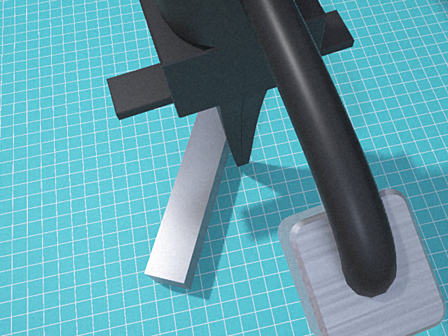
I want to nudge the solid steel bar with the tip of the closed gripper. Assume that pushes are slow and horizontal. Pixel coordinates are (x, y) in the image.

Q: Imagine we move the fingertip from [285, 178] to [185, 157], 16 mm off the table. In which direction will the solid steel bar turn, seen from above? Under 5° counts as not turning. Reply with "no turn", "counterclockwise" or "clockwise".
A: counterclockwise

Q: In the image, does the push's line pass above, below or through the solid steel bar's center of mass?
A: Above it

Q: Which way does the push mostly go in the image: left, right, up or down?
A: left
